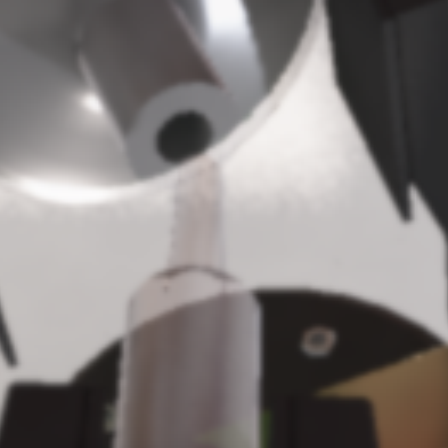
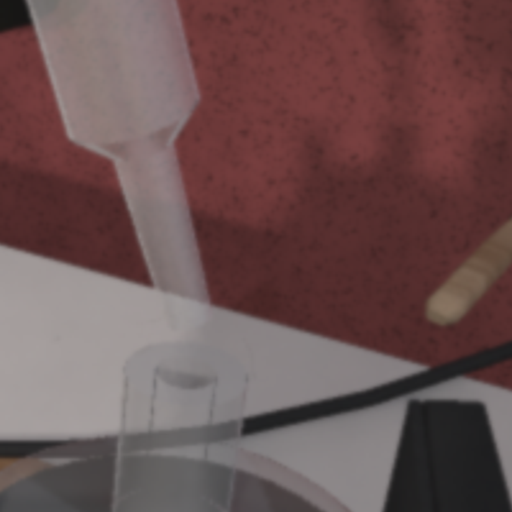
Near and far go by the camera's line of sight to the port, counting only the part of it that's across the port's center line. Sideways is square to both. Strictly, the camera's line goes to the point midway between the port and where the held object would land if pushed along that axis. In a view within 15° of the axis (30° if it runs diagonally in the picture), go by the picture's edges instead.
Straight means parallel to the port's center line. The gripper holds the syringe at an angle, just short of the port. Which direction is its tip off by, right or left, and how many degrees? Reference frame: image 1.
Right, 19 degrees

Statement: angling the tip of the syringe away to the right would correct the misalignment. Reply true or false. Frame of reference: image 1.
false
